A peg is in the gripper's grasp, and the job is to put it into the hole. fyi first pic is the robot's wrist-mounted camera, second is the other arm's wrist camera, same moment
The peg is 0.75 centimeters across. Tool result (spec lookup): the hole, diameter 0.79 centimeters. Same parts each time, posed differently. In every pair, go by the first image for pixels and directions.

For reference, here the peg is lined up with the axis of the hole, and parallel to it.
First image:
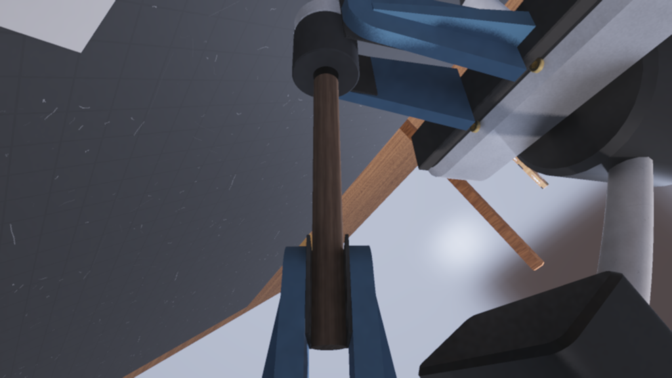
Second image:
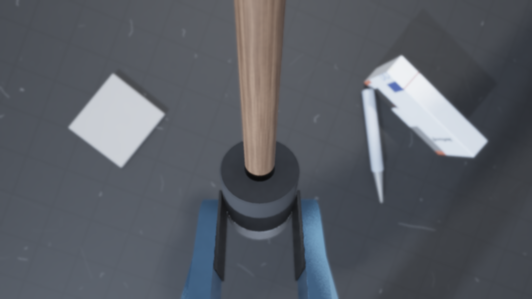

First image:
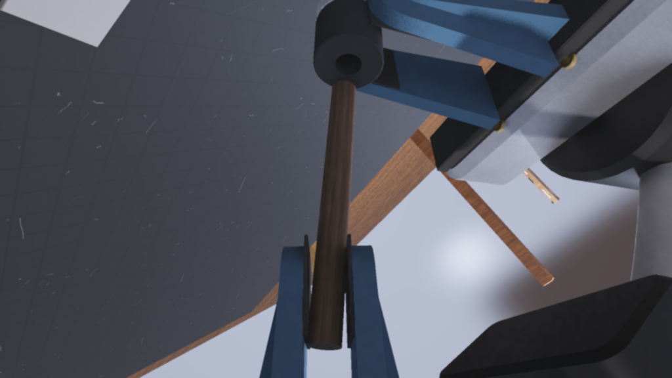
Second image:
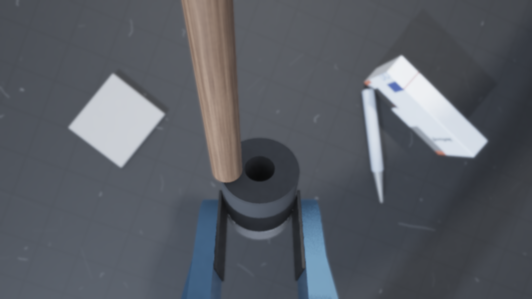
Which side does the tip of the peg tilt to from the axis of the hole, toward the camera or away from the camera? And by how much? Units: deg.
Away, 2 degrees
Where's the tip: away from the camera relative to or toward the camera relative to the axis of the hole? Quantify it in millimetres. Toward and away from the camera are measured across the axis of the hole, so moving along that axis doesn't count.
Away, 8.2 mm
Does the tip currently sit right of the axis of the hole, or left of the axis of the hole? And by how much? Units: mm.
Left, 1.3 mm
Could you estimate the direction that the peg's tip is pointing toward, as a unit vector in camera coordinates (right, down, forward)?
[0.07, -0.84, 0.54]
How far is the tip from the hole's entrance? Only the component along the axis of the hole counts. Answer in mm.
1.9 mm
